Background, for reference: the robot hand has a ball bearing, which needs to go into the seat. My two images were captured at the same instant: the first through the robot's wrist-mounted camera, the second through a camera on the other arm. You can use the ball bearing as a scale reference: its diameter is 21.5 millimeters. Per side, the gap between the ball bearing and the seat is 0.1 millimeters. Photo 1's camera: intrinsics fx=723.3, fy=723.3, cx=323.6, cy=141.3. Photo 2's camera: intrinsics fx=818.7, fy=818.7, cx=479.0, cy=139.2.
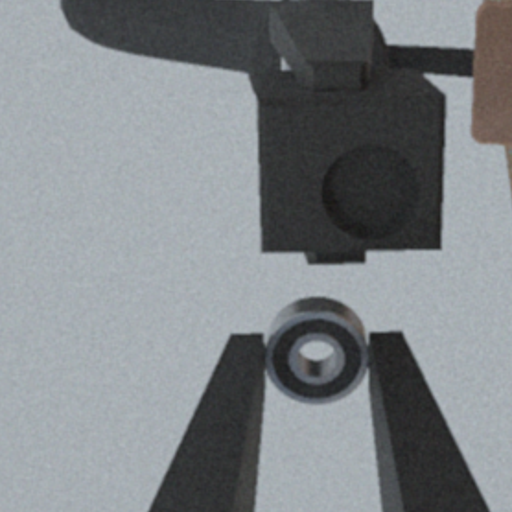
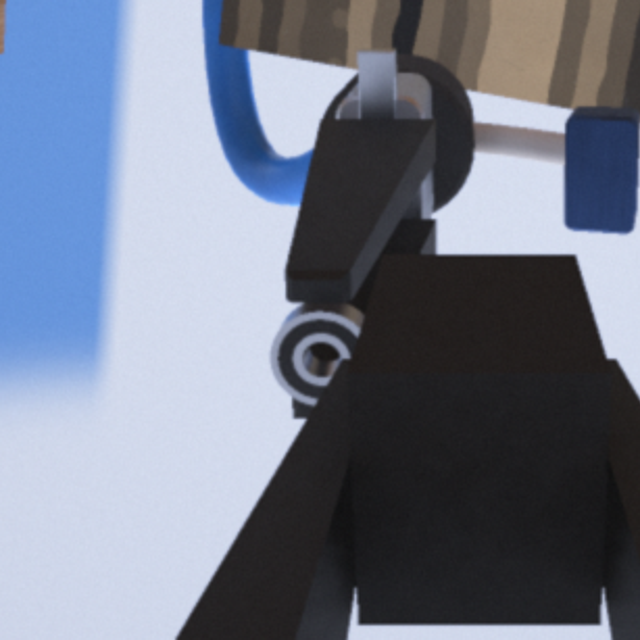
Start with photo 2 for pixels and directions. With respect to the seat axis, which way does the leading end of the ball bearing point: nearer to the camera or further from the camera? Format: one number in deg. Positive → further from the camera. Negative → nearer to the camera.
-1

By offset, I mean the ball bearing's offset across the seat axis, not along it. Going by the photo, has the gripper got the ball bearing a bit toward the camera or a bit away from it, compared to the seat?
A bit away from the camera, 19 mm.

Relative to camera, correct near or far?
Near
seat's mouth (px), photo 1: [371, 192]
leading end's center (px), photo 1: [316, 342]
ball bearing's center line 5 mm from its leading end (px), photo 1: [316, 355]
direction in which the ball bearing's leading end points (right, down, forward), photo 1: [-0.02, -0.24, 0.97]
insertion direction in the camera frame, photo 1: [-0.03, -0.23, 0.97]
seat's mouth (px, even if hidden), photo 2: [462, 330]
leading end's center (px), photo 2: [321, 359]
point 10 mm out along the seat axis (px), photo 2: [463, 307]
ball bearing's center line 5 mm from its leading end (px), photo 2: [325, 348]
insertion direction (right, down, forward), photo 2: [0.00, 0.24, -0.97]
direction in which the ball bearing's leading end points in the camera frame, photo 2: [0.01, 0.23, -0.97]
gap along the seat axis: 11 mm
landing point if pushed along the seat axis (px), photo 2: [310, 388]
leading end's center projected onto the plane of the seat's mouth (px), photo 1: [315, 317]
